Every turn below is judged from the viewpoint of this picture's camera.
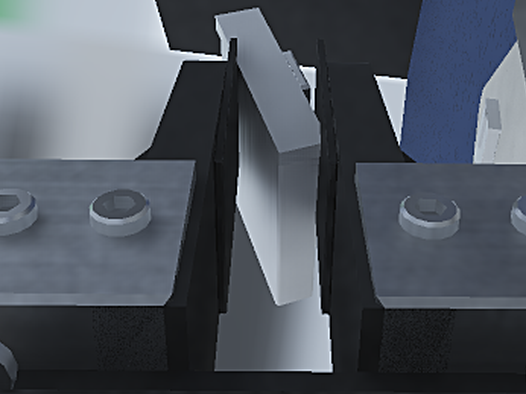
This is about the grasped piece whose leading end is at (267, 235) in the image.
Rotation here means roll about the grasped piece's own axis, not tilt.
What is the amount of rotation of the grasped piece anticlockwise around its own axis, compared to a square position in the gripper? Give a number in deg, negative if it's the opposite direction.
19

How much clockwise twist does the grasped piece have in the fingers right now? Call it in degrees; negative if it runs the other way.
-19
